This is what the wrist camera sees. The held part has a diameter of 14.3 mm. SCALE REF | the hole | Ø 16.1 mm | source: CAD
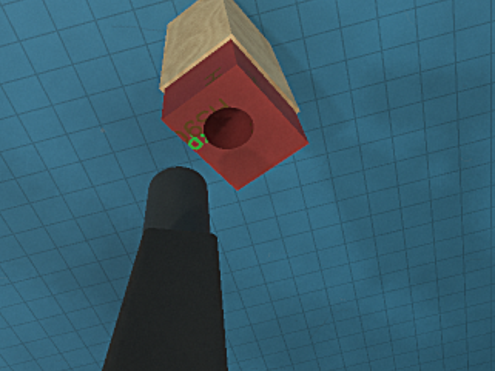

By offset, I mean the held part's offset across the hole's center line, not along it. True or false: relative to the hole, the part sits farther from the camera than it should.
False

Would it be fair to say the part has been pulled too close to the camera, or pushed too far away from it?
pulled

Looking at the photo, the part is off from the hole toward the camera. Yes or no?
Yes

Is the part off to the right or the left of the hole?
It's off to the left.

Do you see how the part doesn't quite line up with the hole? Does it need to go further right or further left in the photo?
It needs to go further right.
